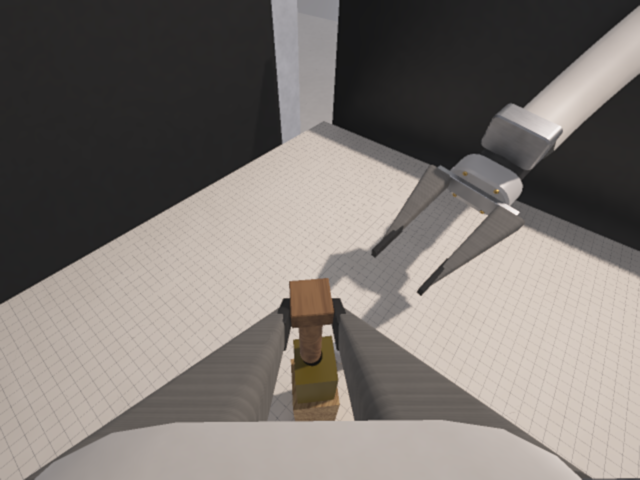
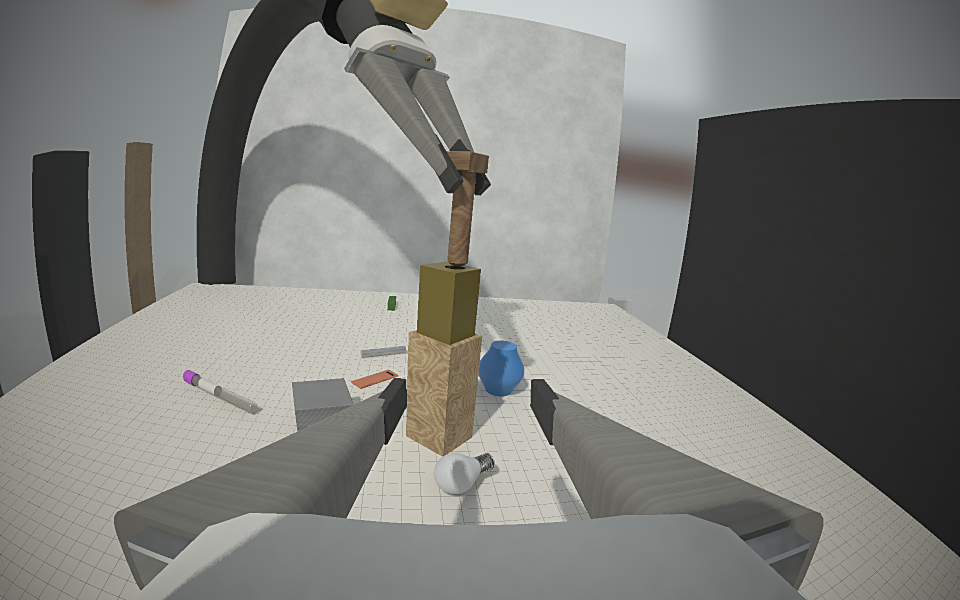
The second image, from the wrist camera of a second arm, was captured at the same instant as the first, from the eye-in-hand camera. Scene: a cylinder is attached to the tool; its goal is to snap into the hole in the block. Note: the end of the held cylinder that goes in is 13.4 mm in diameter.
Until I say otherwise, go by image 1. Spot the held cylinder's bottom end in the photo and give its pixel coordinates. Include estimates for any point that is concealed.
(310, 353)

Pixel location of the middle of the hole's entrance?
(312, 355)

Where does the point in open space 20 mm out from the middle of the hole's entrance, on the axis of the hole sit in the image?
(312, 343)

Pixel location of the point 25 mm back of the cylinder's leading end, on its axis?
(310, 337)

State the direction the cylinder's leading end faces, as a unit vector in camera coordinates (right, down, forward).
[-0.02, 0.66, 0.75]

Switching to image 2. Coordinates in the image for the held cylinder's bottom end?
(457, 264)

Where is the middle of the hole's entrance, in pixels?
(455, 267)

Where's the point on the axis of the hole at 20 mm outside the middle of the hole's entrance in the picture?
(457, 236)

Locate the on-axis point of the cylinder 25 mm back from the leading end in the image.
(460, 225)

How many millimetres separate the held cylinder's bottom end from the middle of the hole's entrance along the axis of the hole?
2.0 mm

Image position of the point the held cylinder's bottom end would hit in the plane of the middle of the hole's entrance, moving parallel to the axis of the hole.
(457, 267)

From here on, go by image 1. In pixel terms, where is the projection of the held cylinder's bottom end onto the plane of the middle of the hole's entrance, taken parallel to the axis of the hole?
(310, 354)

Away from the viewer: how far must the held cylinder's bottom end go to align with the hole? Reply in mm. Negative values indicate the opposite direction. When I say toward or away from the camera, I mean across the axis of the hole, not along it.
-0.7

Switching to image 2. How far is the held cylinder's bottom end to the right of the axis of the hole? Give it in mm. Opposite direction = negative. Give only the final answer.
1.3
